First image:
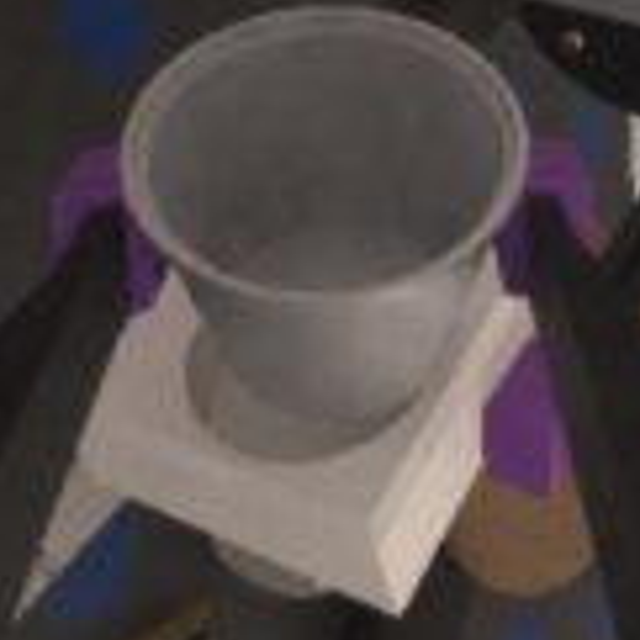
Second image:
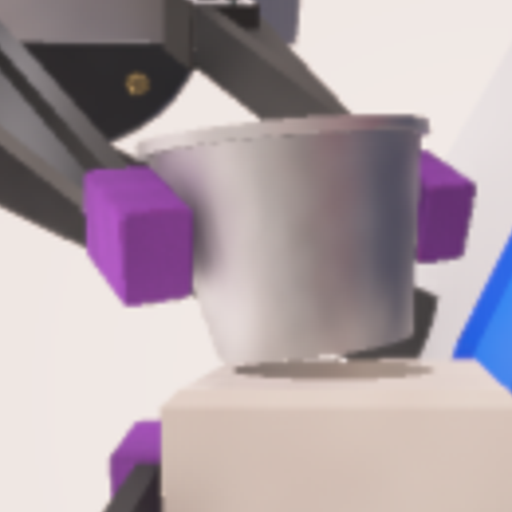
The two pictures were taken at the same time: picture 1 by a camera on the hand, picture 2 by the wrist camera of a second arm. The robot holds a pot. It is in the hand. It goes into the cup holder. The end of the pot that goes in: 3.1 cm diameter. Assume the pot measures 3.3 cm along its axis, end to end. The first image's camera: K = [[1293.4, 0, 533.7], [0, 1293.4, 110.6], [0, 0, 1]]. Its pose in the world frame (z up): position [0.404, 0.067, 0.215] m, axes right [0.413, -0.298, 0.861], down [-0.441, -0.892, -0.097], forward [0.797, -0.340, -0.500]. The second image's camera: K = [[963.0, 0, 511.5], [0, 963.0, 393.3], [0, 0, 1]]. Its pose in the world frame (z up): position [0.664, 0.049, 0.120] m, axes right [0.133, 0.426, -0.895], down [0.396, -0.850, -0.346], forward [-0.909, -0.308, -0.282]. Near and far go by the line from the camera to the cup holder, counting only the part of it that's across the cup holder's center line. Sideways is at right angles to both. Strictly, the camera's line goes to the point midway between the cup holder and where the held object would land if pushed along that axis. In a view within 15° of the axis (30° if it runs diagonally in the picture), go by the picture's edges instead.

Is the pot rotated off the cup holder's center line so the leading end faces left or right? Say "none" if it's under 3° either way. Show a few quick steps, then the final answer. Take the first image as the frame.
Leading end at (337, 315)
30 mm back along its center line: (329, 157)
If it were straight, that would be at (291, 157)
The difference has a component of 36.1 px right
At about 9.01 px/mm, that's 36.1 / 9.01 = 4.0 mm
Its back end leans asin(4.0 / 30) = 8° that way, so its leading end points left
Answer: Left
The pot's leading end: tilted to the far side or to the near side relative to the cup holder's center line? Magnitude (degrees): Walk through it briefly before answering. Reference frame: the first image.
Leading end at (337, 315)
30 mm back along its center line: (329, 157)
If it were straight, that would be at (291, 157)
The difference has a component of 9.9 px to the near side
At about 6.29 px/mm, that's 9.9 / 6.29 = 1.6 mm
Its back end leans asin(1.6 / 30) = 3° that way, so its leading end points to the far side
Answer: Far side, 3°
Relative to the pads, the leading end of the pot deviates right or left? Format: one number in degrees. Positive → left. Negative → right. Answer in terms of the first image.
0
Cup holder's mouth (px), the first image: (311, 349)
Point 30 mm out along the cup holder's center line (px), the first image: (261, 197)
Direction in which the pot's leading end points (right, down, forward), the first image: [-0.07, 0.70, 0.71]
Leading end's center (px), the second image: (317, 344)
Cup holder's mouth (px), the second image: (335, 369)
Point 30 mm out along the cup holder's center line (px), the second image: (334, 185)
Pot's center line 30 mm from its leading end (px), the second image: (289, 154)
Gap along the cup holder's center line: 4.3 mm
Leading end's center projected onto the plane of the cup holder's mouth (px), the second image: (317, 371)
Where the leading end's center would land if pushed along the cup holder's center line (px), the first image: (343, 334)
